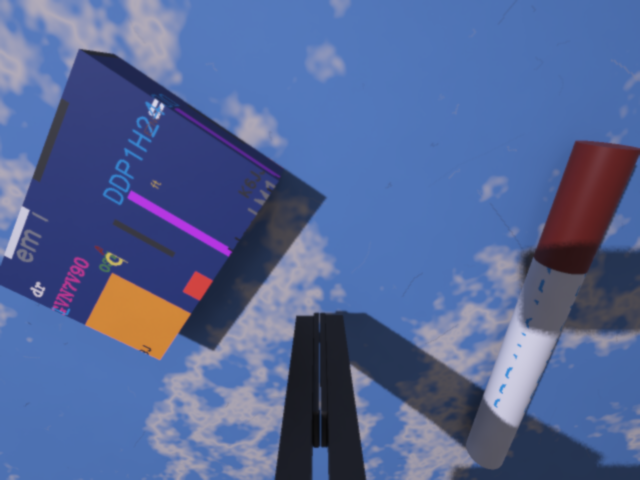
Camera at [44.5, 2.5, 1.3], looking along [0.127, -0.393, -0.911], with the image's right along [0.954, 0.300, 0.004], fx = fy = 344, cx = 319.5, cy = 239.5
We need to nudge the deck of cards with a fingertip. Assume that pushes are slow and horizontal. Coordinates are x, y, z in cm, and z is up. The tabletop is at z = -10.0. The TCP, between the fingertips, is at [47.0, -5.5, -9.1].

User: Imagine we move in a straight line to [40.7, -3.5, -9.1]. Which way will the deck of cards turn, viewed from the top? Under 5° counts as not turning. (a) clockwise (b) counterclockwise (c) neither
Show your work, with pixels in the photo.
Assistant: The push goes from [319, 328] to [154, 235].
In the photo, it goes mostly left.
The center of mass is at [140, 225].
The push's line passes through the center of mass.
Pushing left, through the center of mass, slides it with almost no turn.
Answer: c

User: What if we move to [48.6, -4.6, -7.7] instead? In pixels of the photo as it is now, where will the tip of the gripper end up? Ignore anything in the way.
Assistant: [372, 346]
